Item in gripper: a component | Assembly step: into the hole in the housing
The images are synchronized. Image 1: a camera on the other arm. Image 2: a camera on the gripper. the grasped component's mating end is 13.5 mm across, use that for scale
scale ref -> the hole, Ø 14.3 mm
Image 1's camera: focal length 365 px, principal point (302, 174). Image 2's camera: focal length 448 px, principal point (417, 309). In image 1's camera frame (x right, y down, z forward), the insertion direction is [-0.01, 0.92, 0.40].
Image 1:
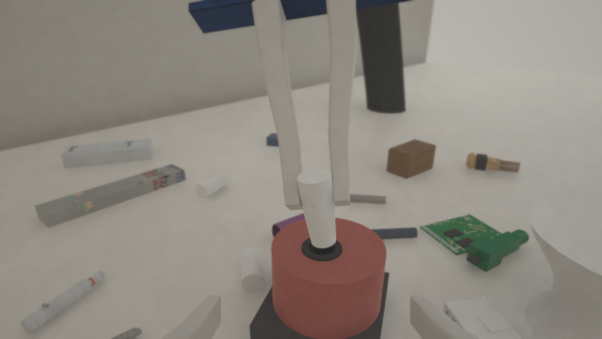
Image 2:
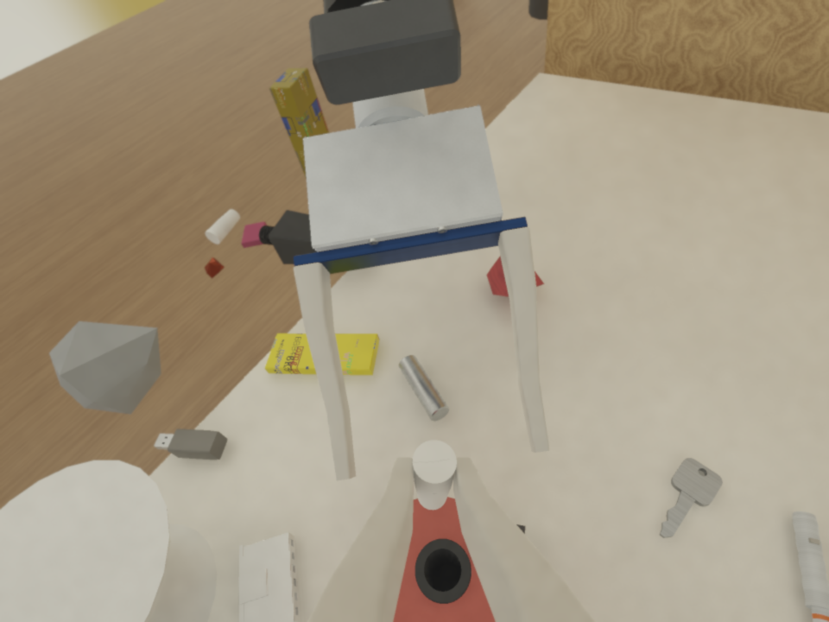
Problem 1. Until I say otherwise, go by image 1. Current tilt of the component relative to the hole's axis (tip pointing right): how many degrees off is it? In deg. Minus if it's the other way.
9
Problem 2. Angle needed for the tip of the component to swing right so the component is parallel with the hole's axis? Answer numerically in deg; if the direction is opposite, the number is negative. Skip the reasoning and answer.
-9
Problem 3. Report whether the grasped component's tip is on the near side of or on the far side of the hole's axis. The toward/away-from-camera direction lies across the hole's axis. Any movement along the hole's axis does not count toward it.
Near side
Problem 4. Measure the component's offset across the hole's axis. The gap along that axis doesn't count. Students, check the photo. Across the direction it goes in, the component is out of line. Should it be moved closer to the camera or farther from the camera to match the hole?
Farther
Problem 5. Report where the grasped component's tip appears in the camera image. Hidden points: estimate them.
(323, 240)
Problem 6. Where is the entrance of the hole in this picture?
(321, 246)
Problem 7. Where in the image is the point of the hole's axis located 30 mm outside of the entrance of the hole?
(323, 195)
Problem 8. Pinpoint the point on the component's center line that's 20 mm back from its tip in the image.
(317, 201)
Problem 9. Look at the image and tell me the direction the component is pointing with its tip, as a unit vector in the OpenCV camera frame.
[0.15, 0.90, 0.41]
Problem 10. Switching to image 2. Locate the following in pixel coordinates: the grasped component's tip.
(432, 494)
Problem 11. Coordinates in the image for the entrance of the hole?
(442, 569)
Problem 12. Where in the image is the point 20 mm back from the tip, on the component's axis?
(433, 475)
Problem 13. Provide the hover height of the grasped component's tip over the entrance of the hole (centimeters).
1.85 cm
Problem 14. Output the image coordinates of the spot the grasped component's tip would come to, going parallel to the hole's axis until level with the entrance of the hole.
(437, 507)
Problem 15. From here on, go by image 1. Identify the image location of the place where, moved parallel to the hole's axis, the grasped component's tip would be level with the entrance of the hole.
(322, 274)
